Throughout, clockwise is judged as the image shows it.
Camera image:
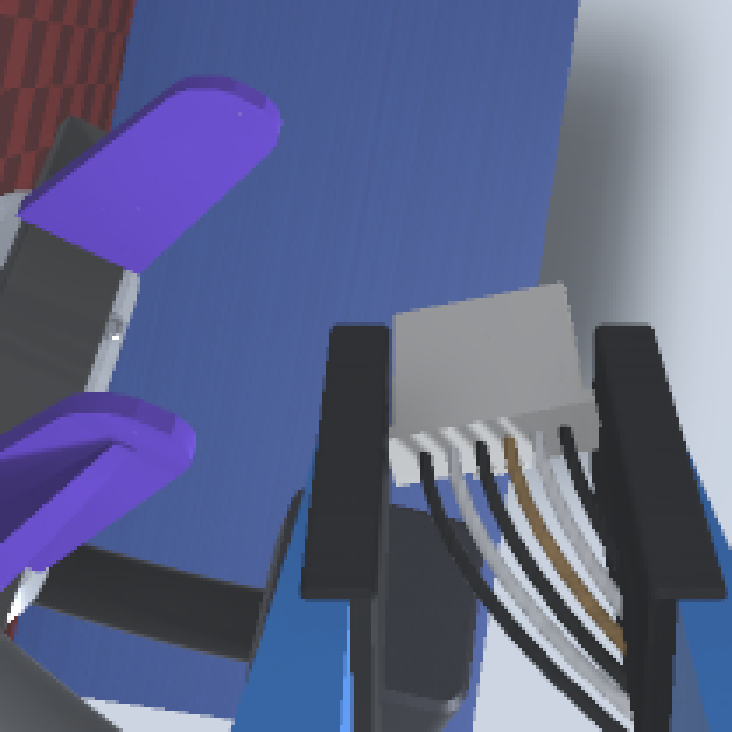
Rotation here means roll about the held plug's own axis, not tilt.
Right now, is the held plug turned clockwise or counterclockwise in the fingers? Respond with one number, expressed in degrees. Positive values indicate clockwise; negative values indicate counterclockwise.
-12
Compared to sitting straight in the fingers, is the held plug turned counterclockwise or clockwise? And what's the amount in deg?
12° counterclockwise
